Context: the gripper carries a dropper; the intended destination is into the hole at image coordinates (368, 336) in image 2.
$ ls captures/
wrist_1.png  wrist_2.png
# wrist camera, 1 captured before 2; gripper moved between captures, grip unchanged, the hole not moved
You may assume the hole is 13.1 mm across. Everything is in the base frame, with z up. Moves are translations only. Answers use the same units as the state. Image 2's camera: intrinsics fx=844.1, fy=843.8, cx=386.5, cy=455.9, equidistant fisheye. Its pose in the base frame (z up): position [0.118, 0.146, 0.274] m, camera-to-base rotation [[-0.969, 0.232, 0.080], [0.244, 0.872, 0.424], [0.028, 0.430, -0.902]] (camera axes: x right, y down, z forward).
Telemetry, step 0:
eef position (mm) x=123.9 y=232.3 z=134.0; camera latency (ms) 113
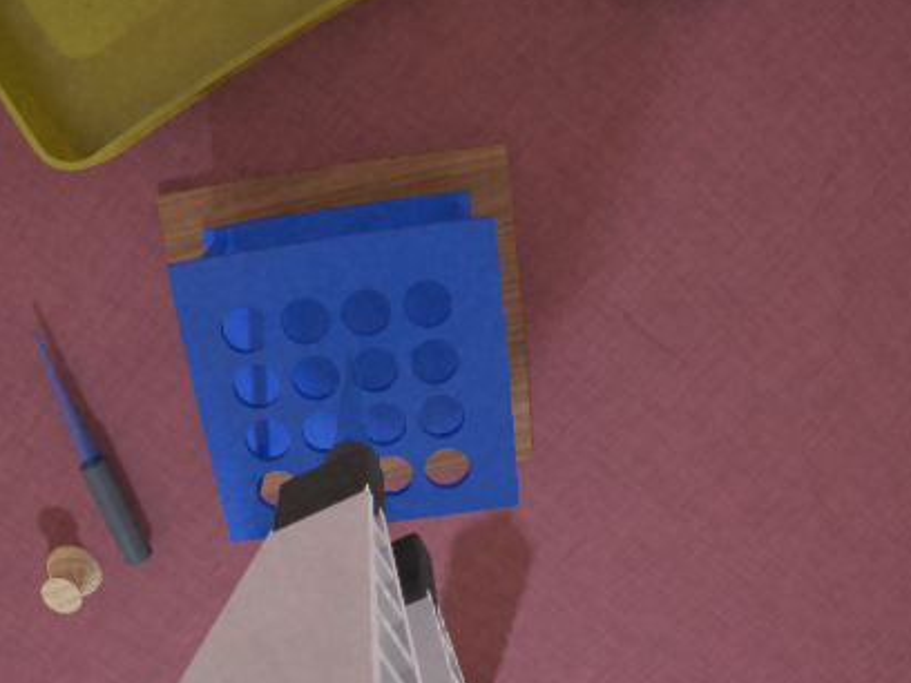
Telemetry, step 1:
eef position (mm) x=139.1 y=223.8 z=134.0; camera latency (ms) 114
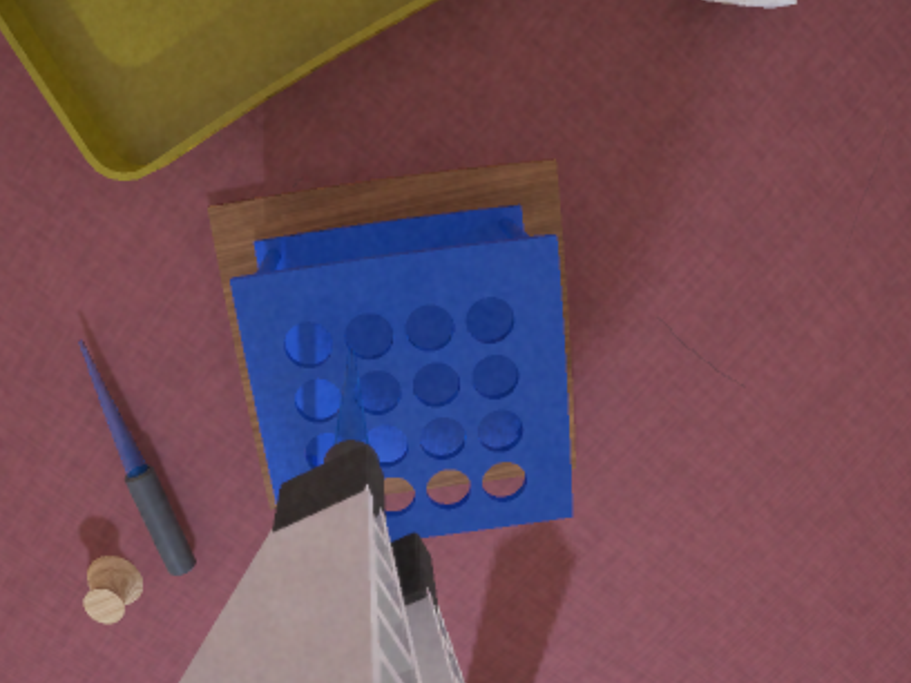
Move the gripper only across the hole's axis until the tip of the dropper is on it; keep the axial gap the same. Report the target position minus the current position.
x=-5.2 y=-1.7 z=0.0
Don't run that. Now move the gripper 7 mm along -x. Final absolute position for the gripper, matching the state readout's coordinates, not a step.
x=132.1 y=223.8 z=134.0
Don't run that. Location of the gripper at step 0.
x=123.9 y=232.3 z=134.0
